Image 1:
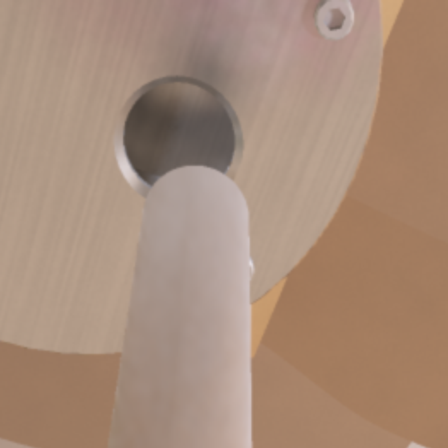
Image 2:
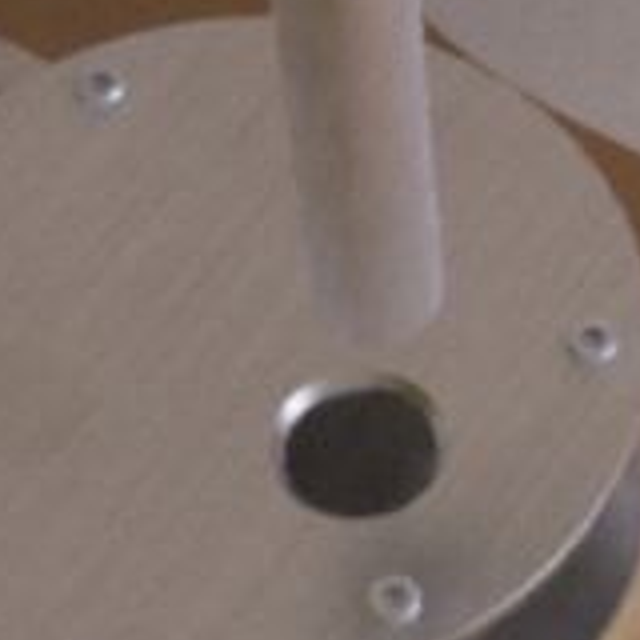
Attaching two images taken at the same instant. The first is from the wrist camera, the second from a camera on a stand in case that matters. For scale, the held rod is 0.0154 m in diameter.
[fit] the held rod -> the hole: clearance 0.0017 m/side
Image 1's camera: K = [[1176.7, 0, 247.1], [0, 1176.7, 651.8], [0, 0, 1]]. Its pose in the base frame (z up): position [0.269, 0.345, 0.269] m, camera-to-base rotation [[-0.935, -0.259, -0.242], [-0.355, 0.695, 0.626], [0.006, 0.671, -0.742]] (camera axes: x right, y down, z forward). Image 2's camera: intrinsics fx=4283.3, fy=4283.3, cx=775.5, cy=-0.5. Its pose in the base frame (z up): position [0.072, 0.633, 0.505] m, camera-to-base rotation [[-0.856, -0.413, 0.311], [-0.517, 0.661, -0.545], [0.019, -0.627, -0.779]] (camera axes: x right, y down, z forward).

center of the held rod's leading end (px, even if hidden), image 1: (196, 213)
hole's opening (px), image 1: (178, 145)
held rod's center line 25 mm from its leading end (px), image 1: (191, 291)
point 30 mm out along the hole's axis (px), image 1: (171, 216)
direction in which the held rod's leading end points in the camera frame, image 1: [0.00, -0.68, 0.73]
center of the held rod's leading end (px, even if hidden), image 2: (376, 301)
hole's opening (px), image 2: (359, 443)
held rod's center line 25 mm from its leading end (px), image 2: (363, 174)
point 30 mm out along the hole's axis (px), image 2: (344, 301)
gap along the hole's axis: 30 mm
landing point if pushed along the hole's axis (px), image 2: (390, 445)
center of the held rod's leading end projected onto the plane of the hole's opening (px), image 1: (201, 141)

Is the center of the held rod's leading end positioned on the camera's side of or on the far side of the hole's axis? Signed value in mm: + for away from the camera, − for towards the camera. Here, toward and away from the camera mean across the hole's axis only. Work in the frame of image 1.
-1

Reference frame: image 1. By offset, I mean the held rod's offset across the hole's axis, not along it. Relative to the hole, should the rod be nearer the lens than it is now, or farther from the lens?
Farther

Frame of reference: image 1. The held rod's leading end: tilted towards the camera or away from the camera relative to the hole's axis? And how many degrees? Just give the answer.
1 degree towards

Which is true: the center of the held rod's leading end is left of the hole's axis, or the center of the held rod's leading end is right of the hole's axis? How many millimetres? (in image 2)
4 mm right

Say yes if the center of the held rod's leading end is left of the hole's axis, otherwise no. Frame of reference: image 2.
no
